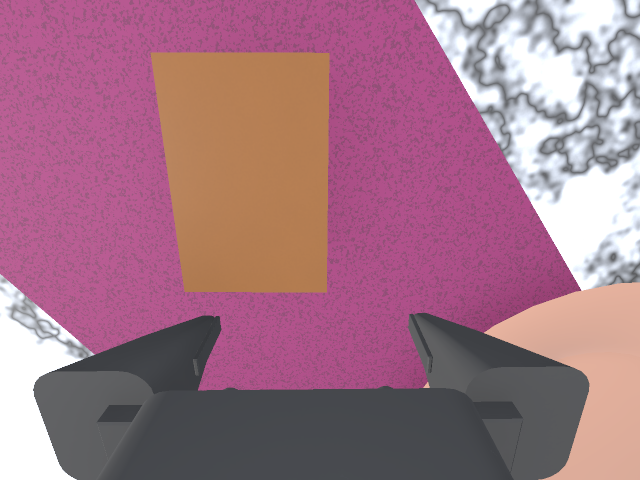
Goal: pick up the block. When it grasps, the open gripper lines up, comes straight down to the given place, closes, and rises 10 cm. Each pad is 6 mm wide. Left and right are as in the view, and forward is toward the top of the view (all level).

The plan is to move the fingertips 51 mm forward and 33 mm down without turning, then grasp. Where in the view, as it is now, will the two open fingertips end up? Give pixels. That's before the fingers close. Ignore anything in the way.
(229, 173) and (399, 170)

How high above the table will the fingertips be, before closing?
8 mm

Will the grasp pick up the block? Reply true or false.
false

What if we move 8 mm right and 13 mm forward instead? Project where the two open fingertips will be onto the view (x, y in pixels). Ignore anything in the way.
(239, 292) and (433, 290)

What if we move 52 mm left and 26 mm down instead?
(120, 289) and (277, 287)
